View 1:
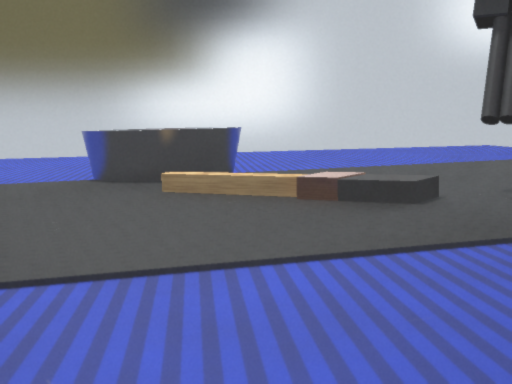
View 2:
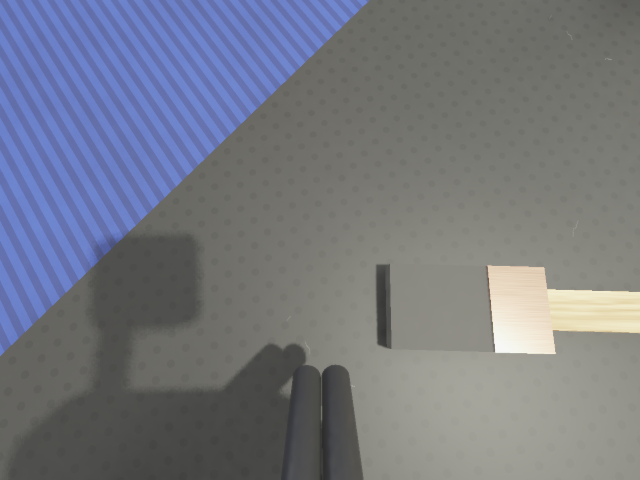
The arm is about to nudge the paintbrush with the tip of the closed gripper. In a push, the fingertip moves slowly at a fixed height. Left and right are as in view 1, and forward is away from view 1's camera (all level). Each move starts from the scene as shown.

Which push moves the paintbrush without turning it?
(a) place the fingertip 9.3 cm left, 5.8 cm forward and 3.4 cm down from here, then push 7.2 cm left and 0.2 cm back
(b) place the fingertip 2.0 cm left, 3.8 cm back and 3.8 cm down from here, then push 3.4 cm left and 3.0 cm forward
(b)
